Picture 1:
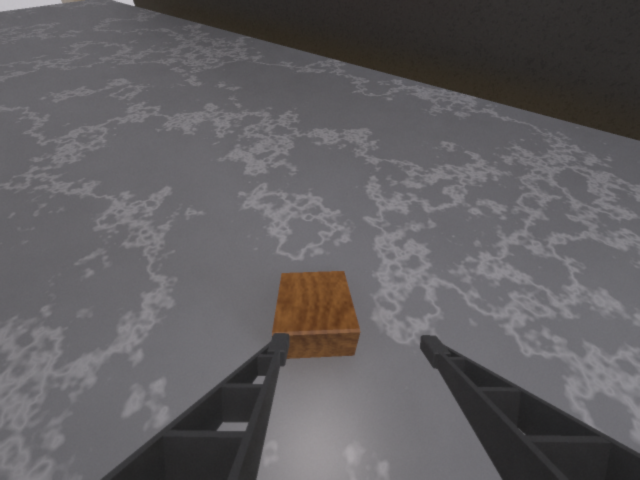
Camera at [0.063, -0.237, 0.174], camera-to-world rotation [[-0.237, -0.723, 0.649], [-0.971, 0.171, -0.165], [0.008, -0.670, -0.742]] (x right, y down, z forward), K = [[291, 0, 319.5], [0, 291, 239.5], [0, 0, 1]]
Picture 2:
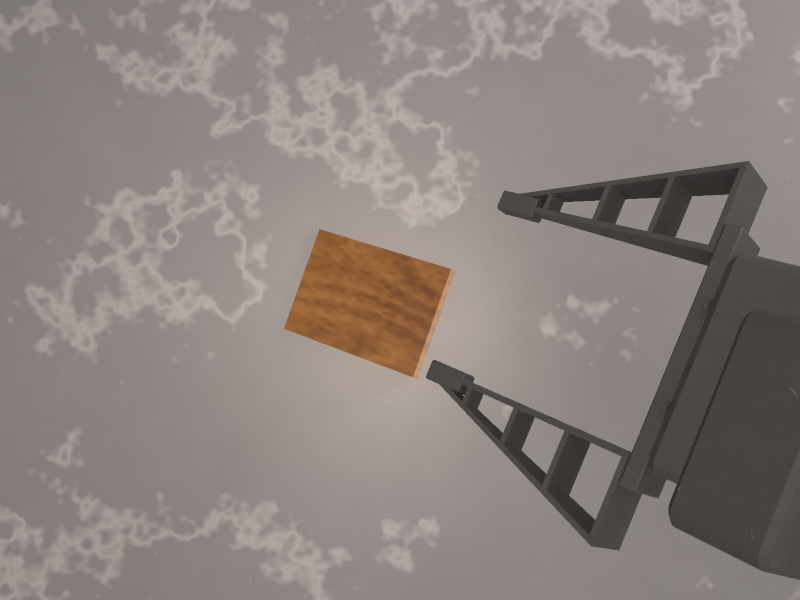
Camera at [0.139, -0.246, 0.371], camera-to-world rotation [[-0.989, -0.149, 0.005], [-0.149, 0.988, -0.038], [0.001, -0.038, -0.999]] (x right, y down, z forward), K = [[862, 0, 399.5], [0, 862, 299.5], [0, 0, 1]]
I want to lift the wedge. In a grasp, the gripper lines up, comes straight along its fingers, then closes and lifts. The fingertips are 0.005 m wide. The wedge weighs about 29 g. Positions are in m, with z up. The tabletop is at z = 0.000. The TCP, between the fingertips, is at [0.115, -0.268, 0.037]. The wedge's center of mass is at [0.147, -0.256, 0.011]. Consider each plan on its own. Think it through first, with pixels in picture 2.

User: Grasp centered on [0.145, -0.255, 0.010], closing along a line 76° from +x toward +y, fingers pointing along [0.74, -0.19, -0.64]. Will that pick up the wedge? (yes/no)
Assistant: Open fingertips: [361, 378] and [419, 240]
Their height above the table: 0.010 m
Way in: clear.
The fingers overlap it by 0.029 m from their tips.
Width at the pads: 0.045 m
Once gripped, the pads press on it head-on.
Weight: about 29 g
Center of mass: [385, 307]
The pads can hold that.
Answer: yes

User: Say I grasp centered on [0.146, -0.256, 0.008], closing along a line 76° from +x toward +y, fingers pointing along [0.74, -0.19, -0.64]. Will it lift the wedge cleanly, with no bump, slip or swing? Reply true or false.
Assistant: Open fingertips: [357, 376] and [415, 238]
Their height above the table: 0.008 m
Way in: clear.
The fingers overlap it by 0.031 m from their tips.
Width at the pads: 0.045 m
Once gripped, the pads press on it head-on.
Weight: about 29 g
Center of mass: [385, 307]
The pads can hold that.
Answer: true

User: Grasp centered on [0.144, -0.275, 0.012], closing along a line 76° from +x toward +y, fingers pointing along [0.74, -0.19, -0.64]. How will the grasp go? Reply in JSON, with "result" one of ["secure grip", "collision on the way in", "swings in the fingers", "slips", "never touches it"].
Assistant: Open fingertips: [368, 331] and [427, 192]
Their height above the table: 0.012 m
Way in: a finger hits the wedge at [418, 372].
Answer: {"result": "collision on the way in"}
